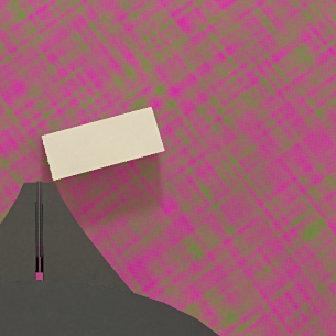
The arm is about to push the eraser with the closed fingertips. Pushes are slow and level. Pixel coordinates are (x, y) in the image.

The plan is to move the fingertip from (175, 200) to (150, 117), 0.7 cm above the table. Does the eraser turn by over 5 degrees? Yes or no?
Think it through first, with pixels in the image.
In the image, it goes mostly up.
The center of mass is at (101, 143).
The push's line passes right of the center of mass.
Pushing up, right of the center of mass, turns it counterclockwise.
Answer: Yes
